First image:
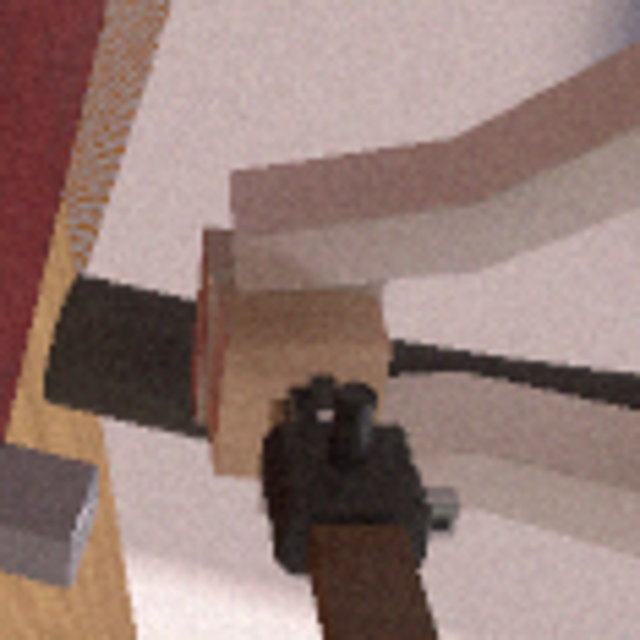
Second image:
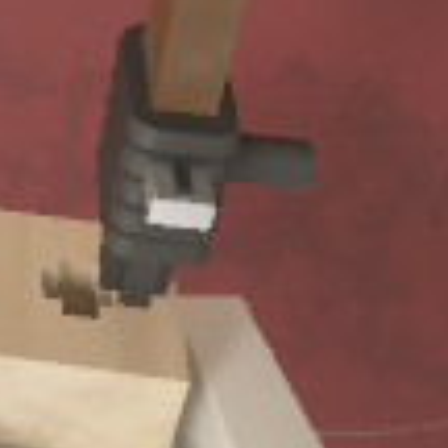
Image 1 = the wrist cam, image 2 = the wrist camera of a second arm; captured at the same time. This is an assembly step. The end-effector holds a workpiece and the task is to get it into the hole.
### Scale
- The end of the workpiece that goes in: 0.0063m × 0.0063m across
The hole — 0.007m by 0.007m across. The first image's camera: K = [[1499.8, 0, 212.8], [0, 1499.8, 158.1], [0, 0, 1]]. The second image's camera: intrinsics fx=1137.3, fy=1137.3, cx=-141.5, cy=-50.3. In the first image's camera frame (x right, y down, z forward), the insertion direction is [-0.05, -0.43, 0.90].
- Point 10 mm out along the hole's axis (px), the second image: (96, 210)
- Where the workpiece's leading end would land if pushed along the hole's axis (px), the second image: (125, 303)
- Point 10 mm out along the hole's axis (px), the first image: (310, 466)
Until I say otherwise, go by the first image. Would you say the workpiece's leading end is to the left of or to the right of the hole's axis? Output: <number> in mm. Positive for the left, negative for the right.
-2.2
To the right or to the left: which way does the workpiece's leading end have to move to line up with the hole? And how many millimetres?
Left, 2.2 mm
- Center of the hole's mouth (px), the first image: (300, 412)
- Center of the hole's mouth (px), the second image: (79, 288)
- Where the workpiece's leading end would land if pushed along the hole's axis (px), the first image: (315, 381)
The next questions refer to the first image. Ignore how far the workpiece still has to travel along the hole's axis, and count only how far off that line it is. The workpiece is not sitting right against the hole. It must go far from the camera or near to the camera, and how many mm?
Far from the camera, by 3.8 mm.
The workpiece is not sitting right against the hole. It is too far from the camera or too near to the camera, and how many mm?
Too near to the camera, by 3.8 mm.
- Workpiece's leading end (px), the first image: (318, 396)
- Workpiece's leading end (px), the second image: (131, 281)
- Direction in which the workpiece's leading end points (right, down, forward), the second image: [-0.03, 0.84, 0.54]
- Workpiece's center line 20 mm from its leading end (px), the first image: (348, 515)
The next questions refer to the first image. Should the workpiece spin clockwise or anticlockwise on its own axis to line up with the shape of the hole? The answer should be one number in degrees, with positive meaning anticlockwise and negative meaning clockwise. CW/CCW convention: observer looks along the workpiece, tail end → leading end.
0
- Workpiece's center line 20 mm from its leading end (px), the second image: (168, 116)
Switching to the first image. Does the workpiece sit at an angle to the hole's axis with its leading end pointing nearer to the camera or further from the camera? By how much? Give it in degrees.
Nearer, 1 deg
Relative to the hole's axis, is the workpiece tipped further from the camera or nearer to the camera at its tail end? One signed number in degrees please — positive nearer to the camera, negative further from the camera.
-1
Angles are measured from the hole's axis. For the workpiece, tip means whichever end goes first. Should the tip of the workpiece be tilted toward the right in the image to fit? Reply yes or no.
yes
